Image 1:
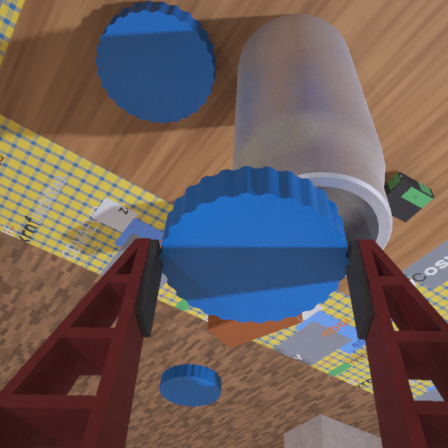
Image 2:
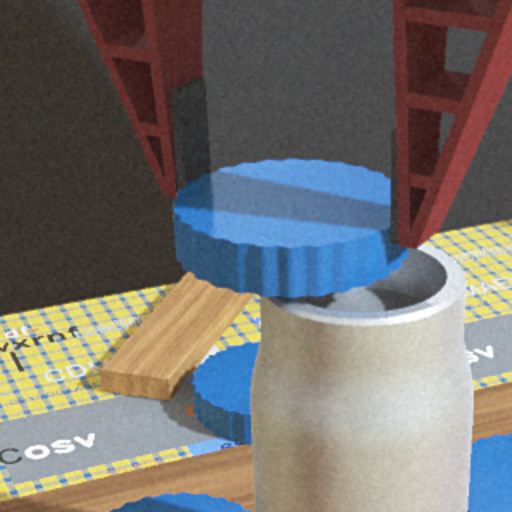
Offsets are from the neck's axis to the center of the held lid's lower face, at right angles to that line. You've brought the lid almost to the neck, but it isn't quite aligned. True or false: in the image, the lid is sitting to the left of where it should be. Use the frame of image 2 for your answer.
True
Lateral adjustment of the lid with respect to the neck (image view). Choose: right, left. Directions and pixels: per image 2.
Right
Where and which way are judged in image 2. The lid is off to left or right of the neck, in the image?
Left
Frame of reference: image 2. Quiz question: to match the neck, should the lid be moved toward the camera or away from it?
Toward it
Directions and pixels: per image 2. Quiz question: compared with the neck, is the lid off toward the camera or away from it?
Away from it
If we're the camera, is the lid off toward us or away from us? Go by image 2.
away from us
